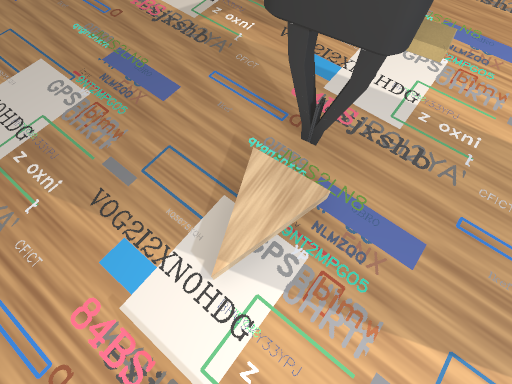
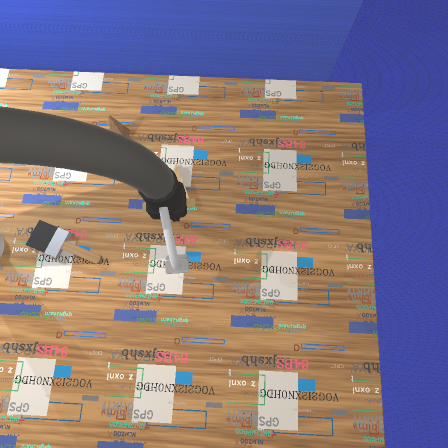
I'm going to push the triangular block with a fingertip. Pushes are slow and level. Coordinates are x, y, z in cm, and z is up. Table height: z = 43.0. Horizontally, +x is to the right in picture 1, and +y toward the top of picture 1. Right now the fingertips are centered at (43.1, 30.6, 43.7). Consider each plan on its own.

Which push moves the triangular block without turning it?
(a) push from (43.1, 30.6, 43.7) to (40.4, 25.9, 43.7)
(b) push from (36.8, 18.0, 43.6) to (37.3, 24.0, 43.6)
(a)

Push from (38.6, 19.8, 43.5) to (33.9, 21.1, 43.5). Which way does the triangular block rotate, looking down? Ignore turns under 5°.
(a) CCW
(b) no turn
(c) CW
c

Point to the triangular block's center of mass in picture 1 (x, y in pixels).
(266, 204)
